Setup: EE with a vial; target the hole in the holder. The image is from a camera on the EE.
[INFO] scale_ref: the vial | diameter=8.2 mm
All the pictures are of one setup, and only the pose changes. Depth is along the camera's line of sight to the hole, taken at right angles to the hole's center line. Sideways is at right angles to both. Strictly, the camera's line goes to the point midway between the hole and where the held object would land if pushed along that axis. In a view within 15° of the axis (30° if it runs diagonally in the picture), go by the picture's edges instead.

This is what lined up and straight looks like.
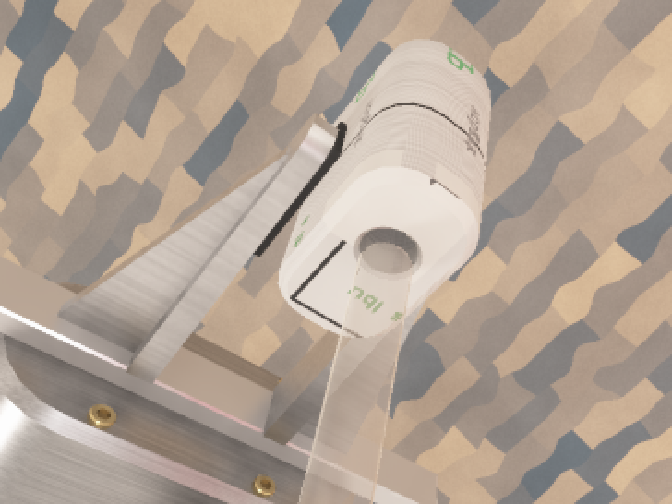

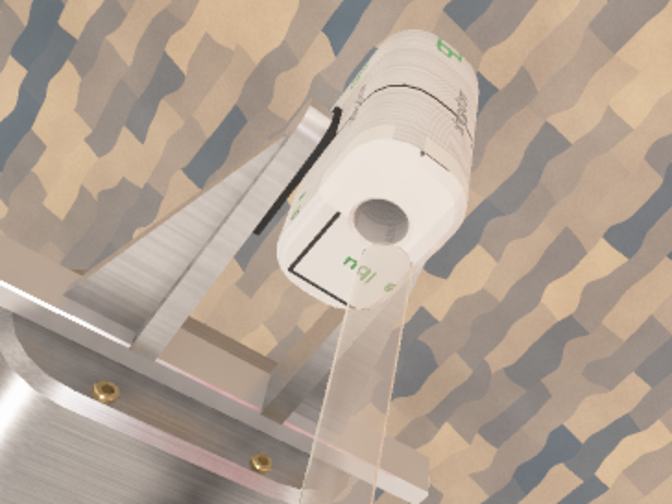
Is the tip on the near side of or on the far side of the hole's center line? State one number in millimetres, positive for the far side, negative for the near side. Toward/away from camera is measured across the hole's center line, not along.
-2
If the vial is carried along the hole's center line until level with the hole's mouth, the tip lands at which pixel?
(395, 219)

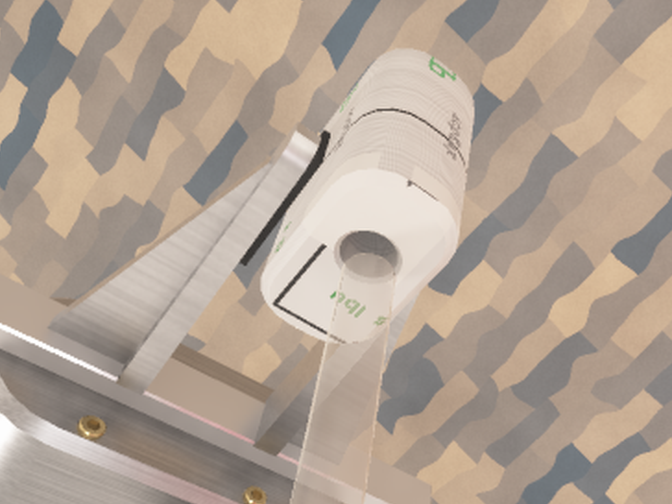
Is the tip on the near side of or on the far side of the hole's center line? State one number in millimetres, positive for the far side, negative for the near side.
1
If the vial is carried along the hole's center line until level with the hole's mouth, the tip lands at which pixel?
(371, 264)

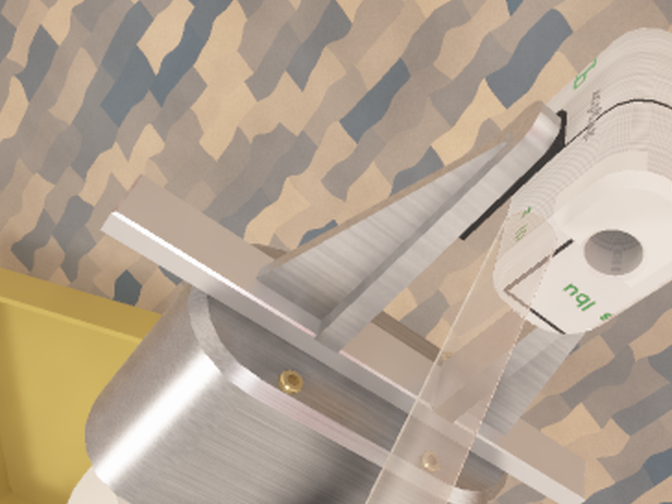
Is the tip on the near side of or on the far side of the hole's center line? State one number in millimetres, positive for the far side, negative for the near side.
-5
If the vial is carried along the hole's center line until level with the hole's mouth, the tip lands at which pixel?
(534, 215)

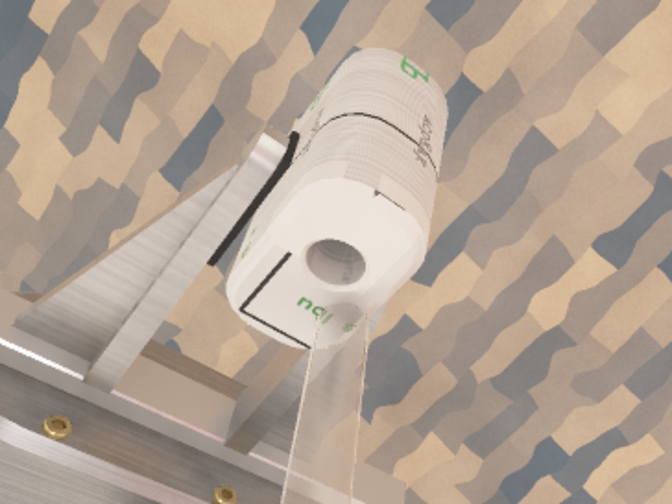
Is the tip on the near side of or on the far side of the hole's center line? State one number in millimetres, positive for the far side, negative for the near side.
10
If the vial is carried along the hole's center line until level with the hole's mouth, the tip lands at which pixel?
(344, 317)

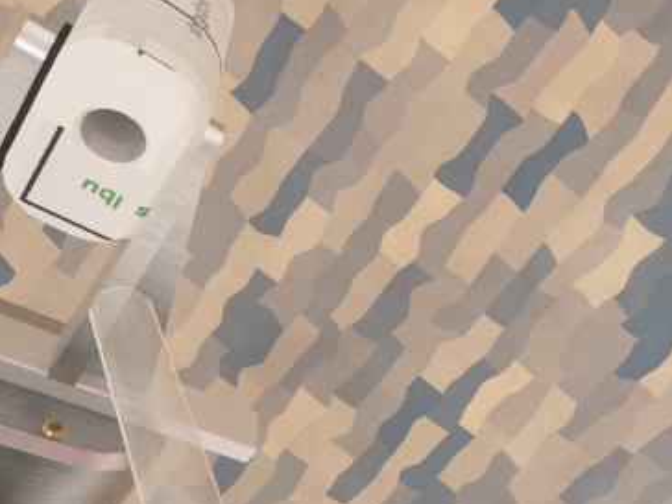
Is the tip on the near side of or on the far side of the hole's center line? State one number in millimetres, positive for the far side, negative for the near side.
12
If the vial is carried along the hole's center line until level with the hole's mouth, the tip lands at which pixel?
(147, 218)

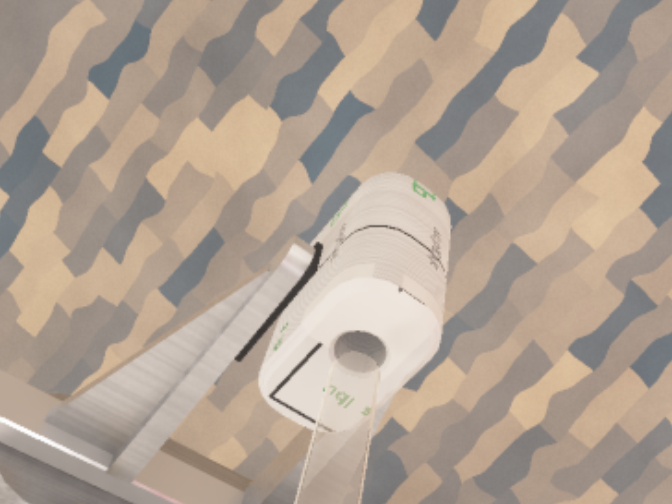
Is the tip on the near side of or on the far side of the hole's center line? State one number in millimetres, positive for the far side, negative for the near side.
0
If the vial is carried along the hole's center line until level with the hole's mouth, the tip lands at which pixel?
(359, 355)
